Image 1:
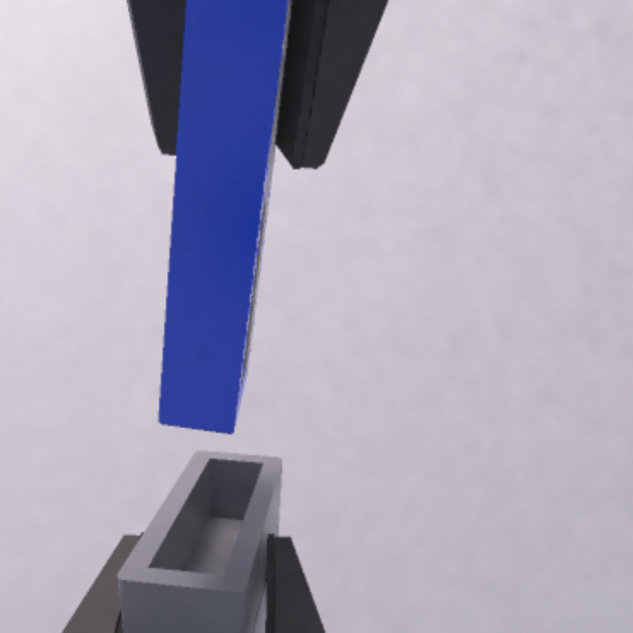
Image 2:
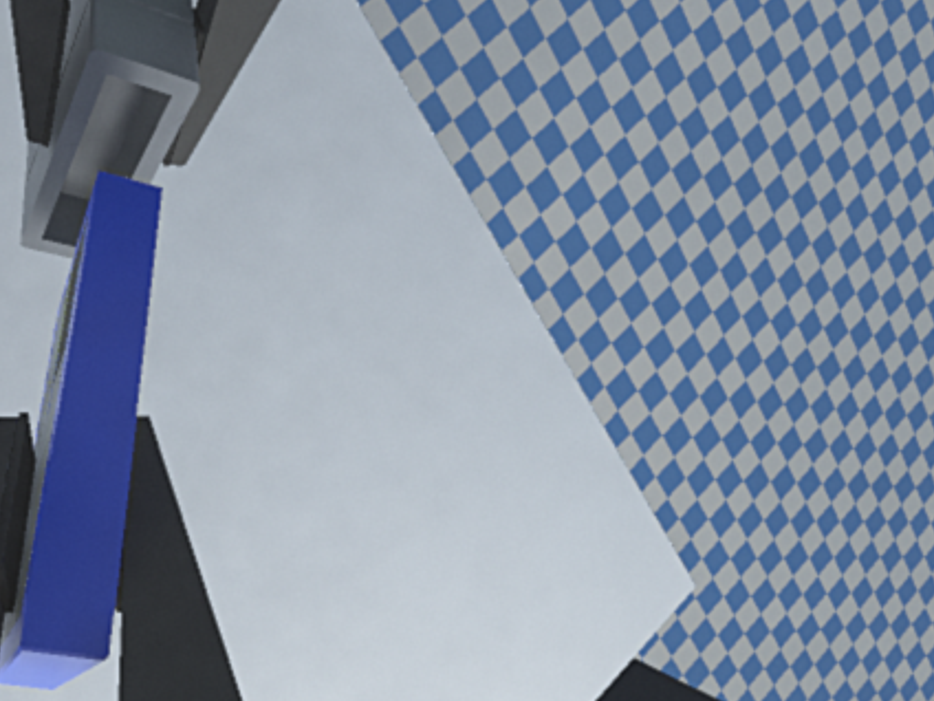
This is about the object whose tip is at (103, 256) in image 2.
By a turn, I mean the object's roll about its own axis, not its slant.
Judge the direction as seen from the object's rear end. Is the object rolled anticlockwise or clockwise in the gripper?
clockwise
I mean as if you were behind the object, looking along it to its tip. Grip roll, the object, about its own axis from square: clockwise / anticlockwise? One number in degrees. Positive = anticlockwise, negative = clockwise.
-15.1
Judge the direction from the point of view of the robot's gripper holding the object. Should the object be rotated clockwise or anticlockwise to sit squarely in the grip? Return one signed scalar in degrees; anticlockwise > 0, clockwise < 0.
+15.1
